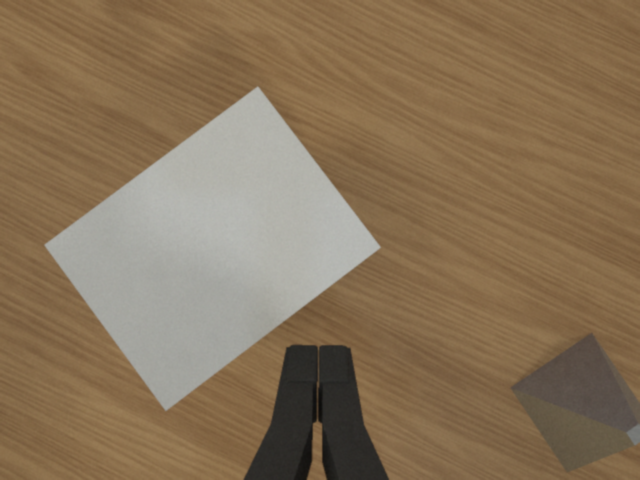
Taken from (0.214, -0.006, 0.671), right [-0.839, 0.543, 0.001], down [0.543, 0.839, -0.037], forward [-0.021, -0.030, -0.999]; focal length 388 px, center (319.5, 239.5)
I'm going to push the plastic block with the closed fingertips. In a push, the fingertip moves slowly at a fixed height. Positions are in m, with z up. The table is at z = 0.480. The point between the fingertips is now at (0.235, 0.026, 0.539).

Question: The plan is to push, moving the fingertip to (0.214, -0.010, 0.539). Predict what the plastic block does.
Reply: It slides, and turns counterclockwise by about 30° (seen from above).

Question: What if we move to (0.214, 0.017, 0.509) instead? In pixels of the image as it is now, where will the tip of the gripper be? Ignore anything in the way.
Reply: (350, 299)

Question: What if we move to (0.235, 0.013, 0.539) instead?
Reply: (299, 333)

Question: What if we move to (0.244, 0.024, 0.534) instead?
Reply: (294, 370)

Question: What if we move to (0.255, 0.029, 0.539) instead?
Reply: (273, 406)
